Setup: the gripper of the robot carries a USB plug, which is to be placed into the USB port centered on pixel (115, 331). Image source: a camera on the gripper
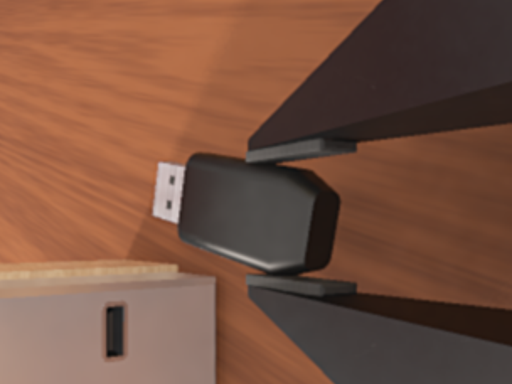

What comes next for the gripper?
Tilt the USB plug's tail end 11° toward the top of the picture and 3° nearer to the camera, pivoting on its tip. Shift the USB plug 3.44 cm toward the bottom of the picture and 0.47 cm further from the camera. Then slide it straight in.

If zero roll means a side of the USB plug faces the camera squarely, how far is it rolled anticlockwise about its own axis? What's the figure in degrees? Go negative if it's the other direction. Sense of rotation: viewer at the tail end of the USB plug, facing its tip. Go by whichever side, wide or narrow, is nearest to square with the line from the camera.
10

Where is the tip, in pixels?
(163, 188)

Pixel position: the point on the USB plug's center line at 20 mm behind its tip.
(224, 204)

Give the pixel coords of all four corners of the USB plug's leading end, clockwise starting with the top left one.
(158, 161), (174, 162), (168, 215), (151, 215)

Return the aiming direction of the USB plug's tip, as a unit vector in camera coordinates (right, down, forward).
[-0.54, -0.20, 0.82]

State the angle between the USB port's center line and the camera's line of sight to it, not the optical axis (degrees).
32°

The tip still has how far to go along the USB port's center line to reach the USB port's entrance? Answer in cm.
2.12 cm

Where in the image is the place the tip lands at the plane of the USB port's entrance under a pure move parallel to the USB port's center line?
(114, 192)
